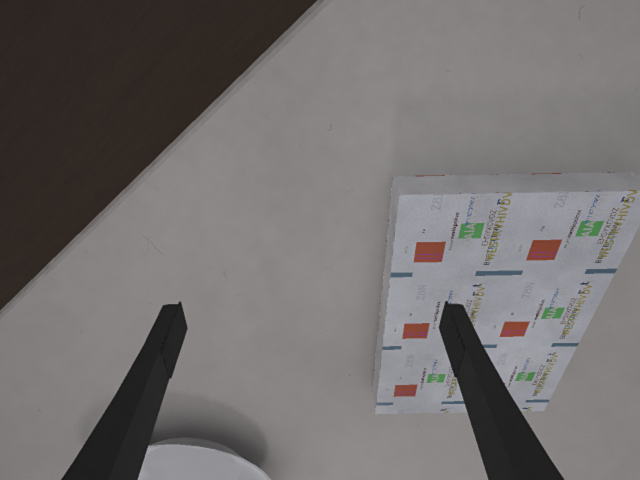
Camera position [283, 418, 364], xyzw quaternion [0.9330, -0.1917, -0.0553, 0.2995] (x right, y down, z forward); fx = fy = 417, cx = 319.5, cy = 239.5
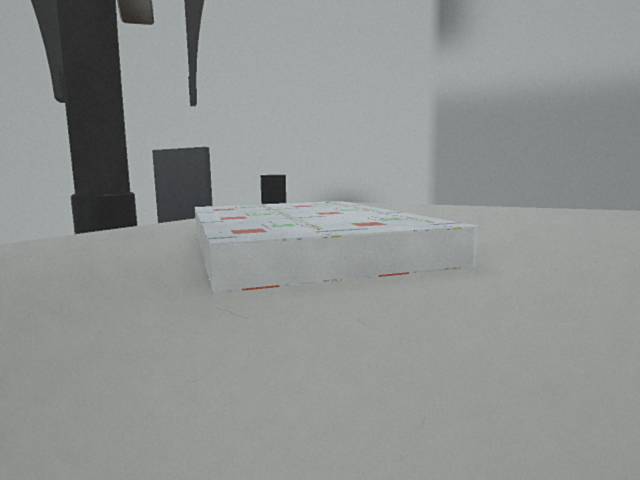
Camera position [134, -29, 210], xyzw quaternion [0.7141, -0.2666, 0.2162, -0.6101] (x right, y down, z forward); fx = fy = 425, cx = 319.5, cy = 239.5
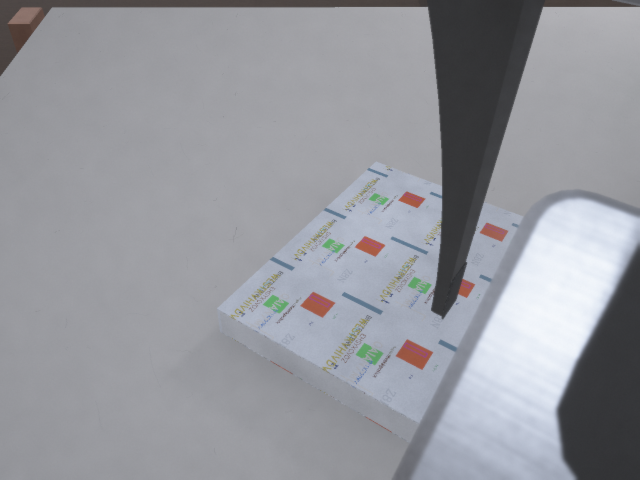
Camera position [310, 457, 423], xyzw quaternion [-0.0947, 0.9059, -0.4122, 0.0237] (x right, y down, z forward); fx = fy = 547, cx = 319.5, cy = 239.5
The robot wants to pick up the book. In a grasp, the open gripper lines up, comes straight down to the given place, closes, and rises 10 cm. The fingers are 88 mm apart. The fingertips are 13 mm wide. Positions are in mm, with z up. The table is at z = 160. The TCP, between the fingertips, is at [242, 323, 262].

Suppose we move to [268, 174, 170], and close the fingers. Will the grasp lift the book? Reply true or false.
false
